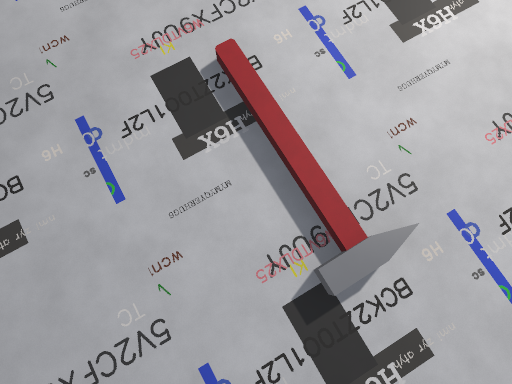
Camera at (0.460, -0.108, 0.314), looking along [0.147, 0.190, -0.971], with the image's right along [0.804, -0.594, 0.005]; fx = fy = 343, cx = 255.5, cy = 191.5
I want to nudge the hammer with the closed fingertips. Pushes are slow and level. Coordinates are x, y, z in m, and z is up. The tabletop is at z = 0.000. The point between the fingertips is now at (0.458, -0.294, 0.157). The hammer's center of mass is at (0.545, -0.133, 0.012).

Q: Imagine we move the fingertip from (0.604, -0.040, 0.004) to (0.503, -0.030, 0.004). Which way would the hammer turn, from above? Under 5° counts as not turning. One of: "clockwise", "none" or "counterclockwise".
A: counterclockwise
